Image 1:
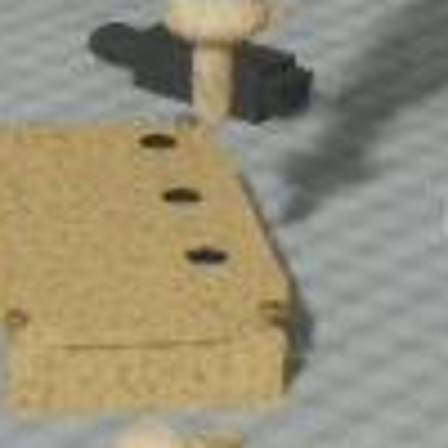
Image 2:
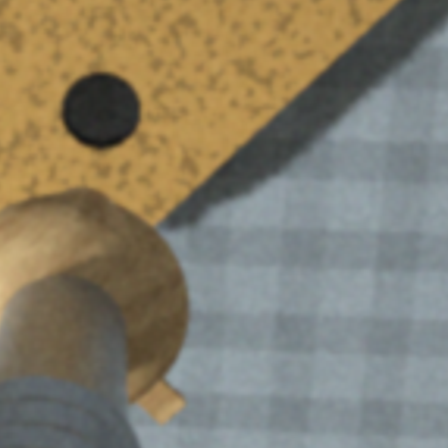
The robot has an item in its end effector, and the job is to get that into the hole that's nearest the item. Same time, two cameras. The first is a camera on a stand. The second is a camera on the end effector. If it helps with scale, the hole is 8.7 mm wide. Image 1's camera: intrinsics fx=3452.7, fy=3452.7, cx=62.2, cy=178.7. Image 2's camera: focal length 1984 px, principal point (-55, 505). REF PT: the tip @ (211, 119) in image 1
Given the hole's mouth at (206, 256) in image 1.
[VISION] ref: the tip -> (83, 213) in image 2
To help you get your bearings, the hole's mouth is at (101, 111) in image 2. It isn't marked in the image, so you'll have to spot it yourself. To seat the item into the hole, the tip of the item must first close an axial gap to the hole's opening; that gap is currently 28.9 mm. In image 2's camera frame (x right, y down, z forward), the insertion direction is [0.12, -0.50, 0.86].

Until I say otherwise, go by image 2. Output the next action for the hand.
It's lined up and straight, so push it straight in.
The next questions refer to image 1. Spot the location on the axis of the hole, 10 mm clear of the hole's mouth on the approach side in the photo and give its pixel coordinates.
(208, 209)
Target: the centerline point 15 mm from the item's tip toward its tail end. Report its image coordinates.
(213, 46)
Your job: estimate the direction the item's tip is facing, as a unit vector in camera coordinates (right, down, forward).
[-0.01, 0.93, 0.38]
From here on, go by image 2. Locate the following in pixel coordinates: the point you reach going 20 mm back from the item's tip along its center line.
(68, 300)
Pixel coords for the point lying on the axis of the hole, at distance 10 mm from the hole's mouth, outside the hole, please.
(95, 143)
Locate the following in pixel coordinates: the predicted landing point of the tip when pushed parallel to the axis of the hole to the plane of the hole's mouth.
(100, 110)
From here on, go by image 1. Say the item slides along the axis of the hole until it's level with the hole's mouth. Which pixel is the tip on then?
(206, 256)
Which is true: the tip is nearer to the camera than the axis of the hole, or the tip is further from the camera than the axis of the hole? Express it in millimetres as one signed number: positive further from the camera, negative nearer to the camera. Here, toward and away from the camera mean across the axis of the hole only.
0.0
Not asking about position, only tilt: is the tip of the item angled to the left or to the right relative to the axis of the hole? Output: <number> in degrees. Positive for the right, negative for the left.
0
